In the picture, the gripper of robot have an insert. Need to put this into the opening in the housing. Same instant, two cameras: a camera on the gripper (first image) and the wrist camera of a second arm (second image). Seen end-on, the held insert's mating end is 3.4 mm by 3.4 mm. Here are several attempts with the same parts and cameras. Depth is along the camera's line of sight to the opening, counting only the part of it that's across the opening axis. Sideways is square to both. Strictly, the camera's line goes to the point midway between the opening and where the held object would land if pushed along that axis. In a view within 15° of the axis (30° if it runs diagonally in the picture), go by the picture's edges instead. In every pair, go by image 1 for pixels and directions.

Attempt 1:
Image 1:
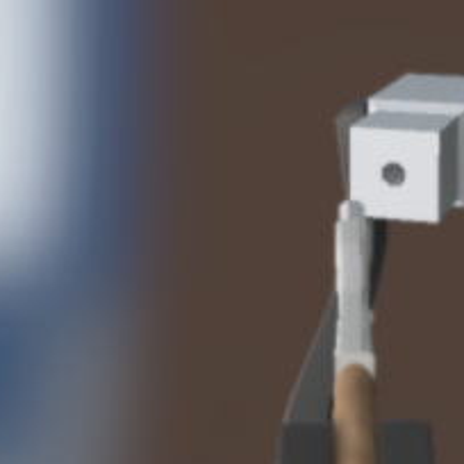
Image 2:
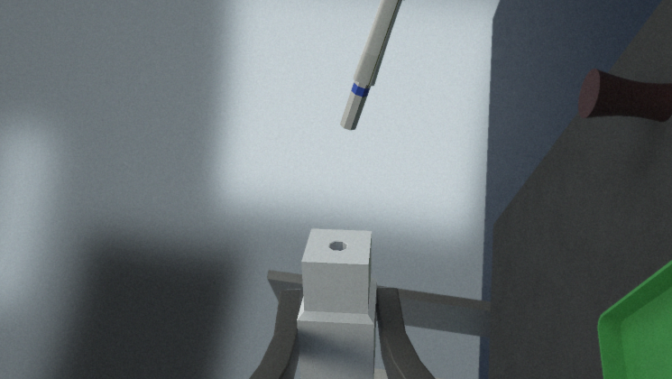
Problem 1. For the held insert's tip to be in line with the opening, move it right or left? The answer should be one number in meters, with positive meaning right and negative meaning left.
-0.002
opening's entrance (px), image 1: (393, 174)

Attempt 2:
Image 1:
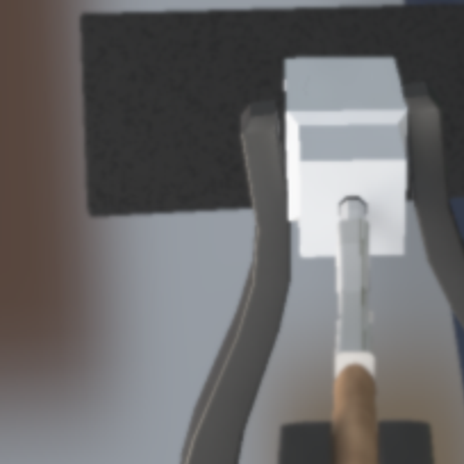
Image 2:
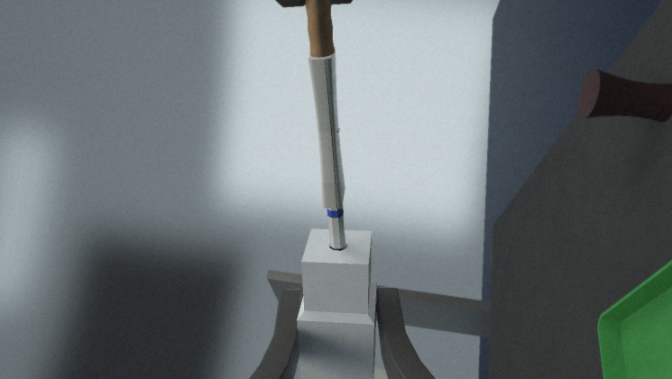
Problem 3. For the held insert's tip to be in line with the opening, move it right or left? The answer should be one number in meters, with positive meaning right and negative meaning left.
0.000
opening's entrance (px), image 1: (352, 209)

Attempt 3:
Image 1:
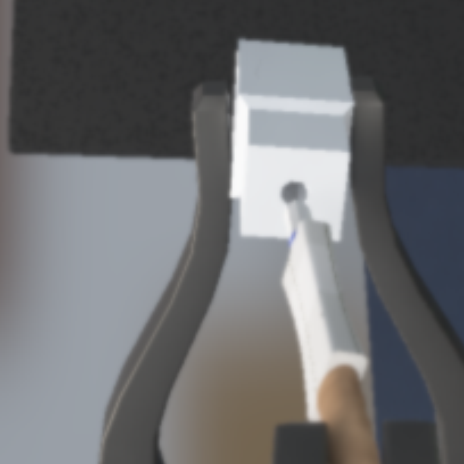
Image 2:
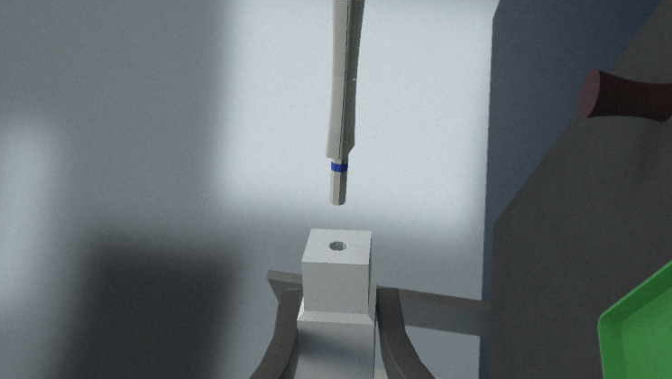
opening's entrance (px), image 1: (294, 194)

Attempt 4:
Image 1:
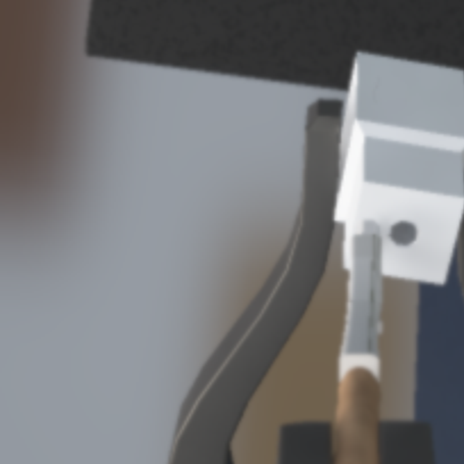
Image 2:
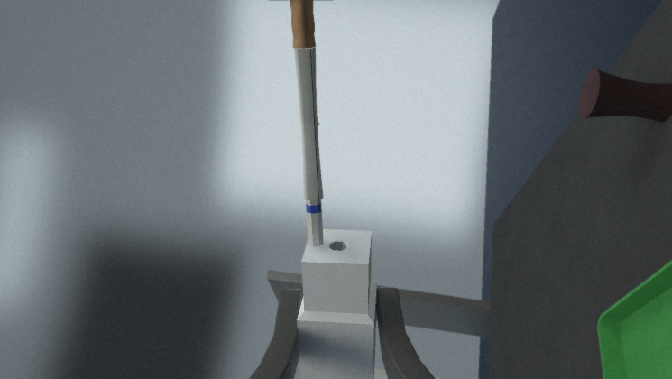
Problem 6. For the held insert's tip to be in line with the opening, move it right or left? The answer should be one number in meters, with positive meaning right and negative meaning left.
0.005
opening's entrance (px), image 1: (404, 234)

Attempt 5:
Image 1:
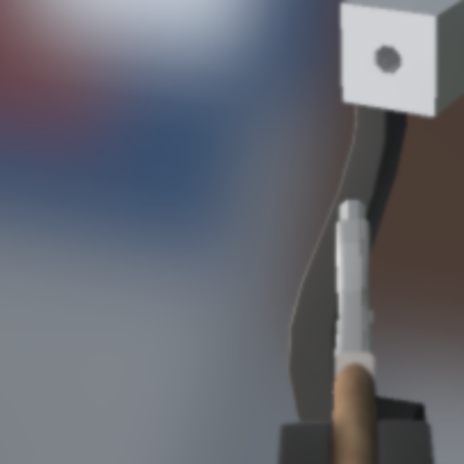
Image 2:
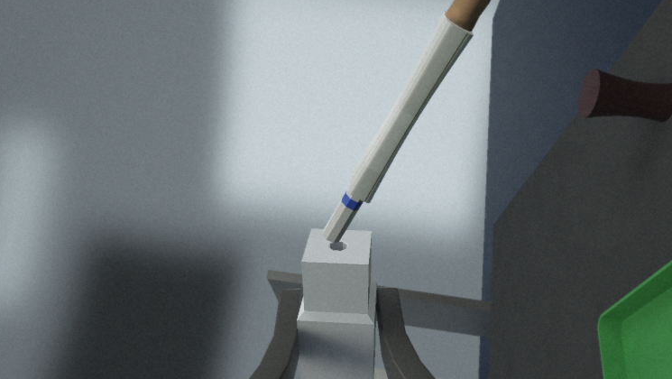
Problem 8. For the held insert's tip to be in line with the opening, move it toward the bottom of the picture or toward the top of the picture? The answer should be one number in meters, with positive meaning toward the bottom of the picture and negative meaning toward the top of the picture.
-0.014
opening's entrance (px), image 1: (388, 60)
